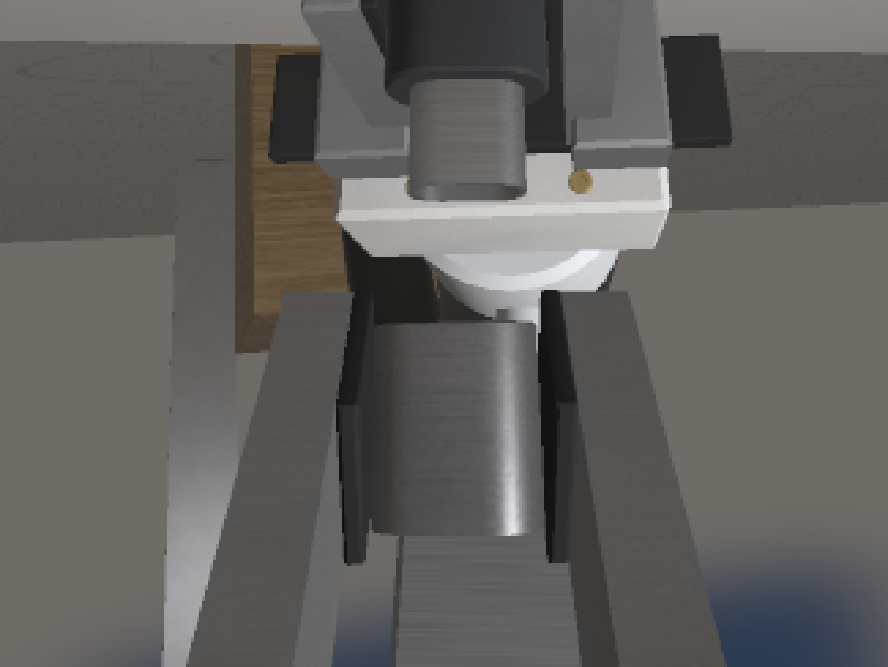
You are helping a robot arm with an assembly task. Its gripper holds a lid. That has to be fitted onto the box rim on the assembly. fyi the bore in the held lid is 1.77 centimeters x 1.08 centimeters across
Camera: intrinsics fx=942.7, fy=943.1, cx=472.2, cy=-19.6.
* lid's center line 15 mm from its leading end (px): [456, 452]
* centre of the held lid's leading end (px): [455, 324]
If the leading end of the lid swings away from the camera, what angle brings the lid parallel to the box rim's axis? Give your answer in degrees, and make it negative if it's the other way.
+4.1
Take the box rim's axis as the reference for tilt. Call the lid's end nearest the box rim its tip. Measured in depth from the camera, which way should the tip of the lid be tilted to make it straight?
Away from the camera
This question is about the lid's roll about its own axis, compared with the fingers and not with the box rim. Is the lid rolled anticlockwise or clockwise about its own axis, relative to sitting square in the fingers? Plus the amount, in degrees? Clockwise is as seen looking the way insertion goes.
11.9 degrees anticlockwise
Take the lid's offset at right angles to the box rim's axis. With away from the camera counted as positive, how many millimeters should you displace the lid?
-3.1 mm
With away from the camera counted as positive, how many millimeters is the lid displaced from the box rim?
3.1 mm
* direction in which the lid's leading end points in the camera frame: [-0.02, -0.92, 0.39]
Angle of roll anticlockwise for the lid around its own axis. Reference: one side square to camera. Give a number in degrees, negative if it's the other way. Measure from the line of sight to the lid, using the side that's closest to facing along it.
+11.9
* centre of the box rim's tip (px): [467, 192]
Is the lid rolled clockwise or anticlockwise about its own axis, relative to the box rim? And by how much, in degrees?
11.9 degrees anticlockwise
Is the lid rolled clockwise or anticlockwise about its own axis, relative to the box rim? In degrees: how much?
11.9 degrees anticlockwise
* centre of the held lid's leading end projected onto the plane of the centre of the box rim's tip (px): [454, 198]
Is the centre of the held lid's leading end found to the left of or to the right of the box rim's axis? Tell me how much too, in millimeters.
1.8 mm left
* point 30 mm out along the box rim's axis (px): [469, 436]
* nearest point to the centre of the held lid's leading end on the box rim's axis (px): [468, 321]
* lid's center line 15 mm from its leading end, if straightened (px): [455, 452]
